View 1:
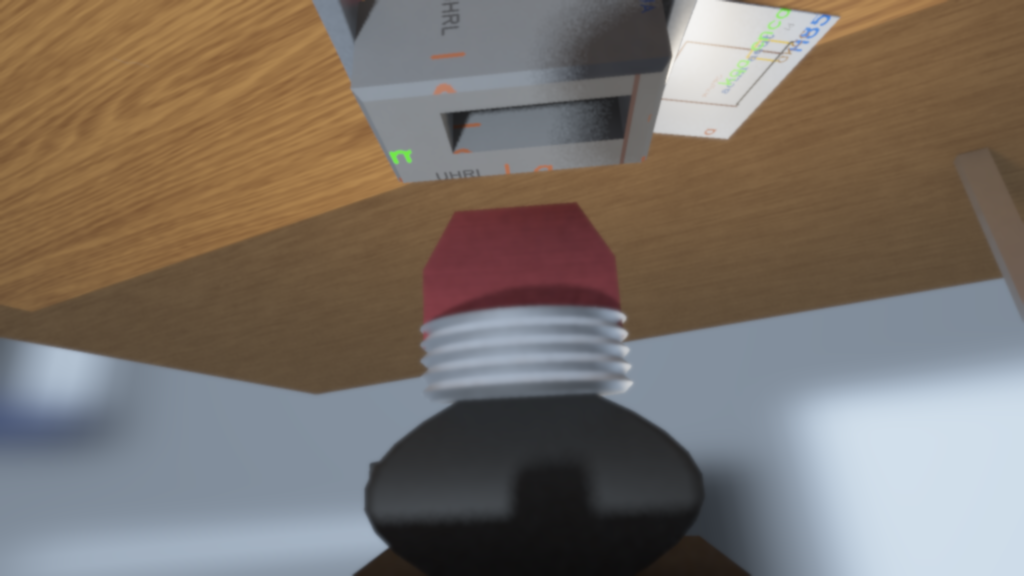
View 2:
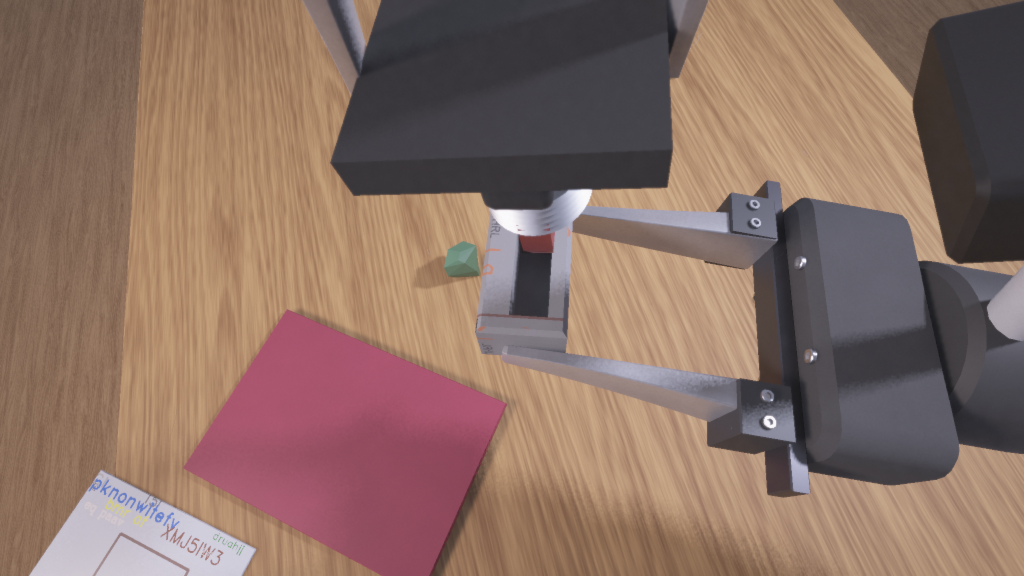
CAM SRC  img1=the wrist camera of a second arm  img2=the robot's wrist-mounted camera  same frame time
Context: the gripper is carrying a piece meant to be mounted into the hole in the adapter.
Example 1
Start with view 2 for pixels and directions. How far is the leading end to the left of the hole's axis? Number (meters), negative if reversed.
-0.0045
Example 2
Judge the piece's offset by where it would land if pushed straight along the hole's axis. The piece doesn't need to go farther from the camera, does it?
No, it doesn't.
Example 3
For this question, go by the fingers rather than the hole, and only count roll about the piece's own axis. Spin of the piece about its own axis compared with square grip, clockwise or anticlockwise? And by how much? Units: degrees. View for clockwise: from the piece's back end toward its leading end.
7.8 degrees clockwise
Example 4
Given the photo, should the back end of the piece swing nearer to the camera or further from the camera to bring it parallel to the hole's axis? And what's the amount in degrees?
0.6 degrees nearer
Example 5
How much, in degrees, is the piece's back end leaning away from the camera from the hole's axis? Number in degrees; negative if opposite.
0.6
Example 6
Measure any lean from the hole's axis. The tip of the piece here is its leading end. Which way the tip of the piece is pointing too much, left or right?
It points too much to the right.
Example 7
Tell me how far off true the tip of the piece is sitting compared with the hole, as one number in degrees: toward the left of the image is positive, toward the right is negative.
-6.6°
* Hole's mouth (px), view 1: (536, 126)
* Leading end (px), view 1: (516, 213)
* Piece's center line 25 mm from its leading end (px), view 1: (525, 368)
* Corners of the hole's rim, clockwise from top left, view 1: (439, 113), (631, 94), (623, 138), (453, 154)
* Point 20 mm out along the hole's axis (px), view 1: (543, 223)
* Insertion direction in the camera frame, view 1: [-0.04, -0.93, 0.36]
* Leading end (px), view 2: (546, 224)
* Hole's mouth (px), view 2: (532, 269)
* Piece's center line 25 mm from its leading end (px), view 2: (535, 169)
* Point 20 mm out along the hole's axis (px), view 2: (530, 235)
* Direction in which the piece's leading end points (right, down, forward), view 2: [0.18, 0.45, 0.87]
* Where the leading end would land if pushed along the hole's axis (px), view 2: (545, 258)
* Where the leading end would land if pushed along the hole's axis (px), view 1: (511, 113)
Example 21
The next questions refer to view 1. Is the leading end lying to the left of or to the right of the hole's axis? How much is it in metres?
0.0043 m left
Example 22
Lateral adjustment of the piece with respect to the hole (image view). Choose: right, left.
Right
